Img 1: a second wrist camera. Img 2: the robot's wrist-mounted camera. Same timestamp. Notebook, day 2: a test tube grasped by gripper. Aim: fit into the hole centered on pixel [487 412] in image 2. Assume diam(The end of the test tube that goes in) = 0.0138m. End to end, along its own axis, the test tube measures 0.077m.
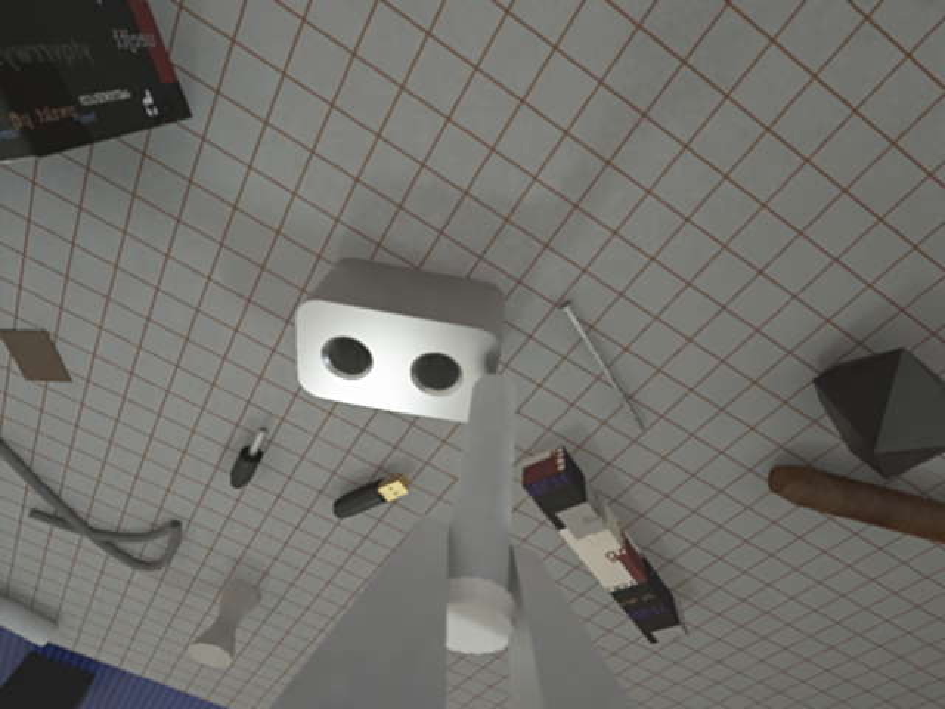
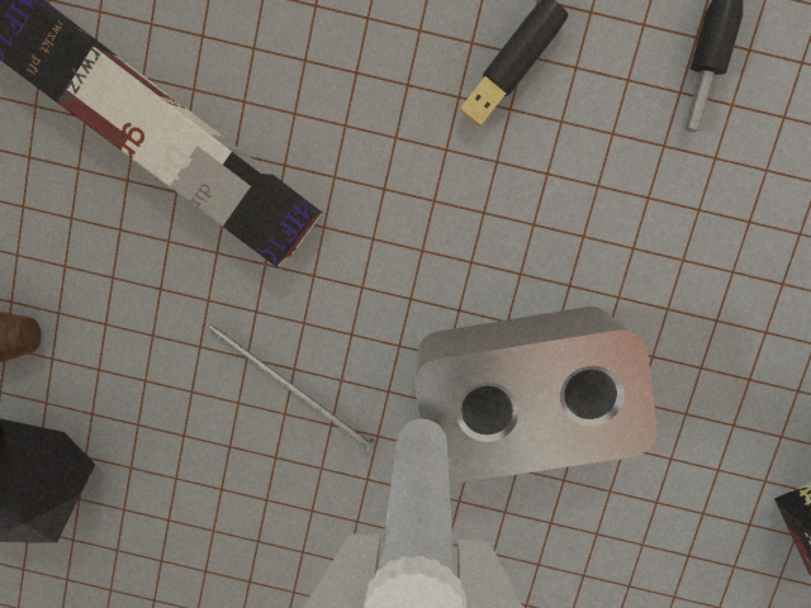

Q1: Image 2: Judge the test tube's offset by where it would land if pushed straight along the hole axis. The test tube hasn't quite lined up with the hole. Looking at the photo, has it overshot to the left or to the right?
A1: It has overshot to the left.
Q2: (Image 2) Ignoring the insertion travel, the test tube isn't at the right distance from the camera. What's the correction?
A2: Bring it closer to the camera.
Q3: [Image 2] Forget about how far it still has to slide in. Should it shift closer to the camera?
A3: Yes
